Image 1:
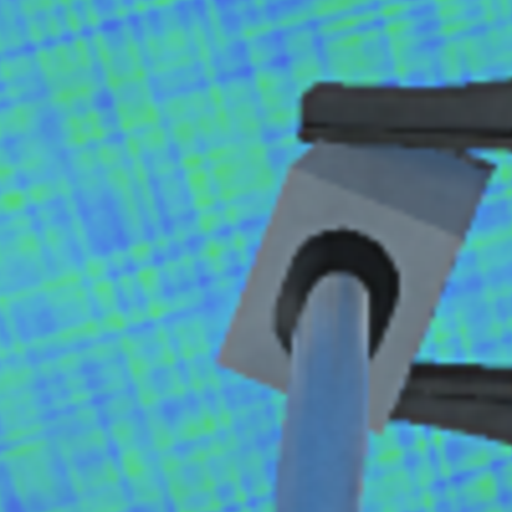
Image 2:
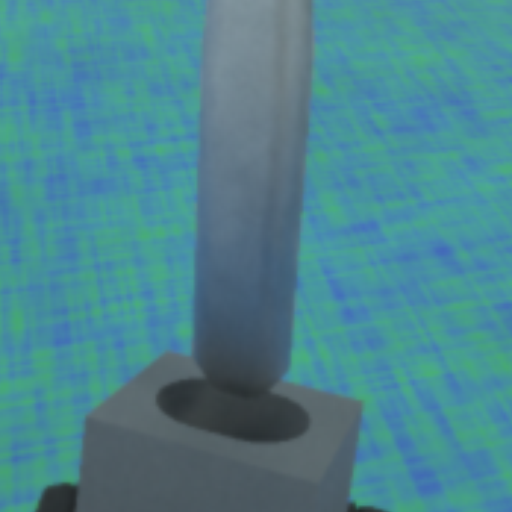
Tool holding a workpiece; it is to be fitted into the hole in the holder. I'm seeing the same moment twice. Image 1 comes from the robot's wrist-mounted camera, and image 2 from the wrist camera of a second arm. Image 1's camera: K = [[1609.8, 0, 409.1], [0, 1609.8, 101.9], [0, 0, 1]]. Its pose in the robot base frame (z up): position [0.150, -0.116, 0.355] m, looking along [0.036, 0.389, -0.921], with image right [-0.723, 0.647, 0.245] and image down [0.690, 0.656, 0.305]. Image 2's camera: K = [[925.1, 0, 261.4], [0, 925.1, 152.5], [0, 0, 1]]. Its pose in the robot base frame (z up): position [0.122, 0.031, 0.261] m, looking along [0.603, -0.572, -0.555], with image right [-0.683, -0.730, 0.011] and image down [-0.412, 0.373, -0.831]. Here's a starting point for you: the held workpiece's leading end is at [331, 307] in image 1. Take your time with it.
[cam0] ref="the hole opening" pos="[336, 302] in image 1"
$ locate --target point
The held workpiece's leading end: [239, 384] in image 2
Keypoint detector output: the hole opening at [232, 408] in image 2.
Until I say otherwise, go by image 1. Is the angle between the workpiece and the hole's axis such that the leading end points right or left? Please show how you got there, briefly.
Leading end at [331, 307]
30 mm back along its center line: [324, 412]
If it were straight, that would be at [276, 392]
The difference has a component of 46.8 px right
At about 8.82 px/mm, that's 46.8 / 8.82 = 5.3 mm
Its tail end leans asin(5.3 / 30) = 10° that way, so its leading end points left
Final answer: Left
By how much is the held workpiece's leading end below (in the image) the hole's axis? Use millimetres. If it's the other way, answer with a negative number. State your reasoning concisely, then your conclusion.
Leading end at [331, 307], hole at [336, 302]
Gap along the axis ≈ 3.4 mm
Pushed straight in, it lands at [337, 299]
Its miss has a component of 3.0 px up in the image
Scale that way ≈ 7.31 px/mm
Offset = 3.0 / 7.31 = 0.4 mm
Final answer: -0.4
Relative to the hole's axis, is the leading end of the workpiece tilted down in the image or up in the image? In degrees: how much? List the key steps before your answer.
Leading end at [331, 307]
30 mm back along its center line: [324, 412]
If it were straight, that would be at [276, 392]
The difference has a component of 19.6 px down in the image
At about 8.52 px/mm, that's 19.6 / 8.52 = 2.3 mm
Its tail end leans asin(2.3 / 30) = 4° that way, so its leading end points up in the image
Final answer: Up, 4 degrees
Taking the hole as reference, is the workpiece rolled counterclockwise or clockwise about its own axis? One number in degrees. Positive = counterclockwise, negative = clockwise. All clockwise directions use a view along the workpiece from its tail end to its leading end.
-2
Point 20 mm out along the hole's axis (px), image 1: [302, 354]
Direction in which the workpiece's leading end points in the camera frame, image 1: [-0.02, -0.27, 0.96]
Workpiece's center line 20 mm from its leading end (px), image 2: [246, 244]
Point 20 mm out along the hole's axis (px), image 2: [252, 260]
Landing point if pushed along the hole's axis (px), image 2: [236, 409]
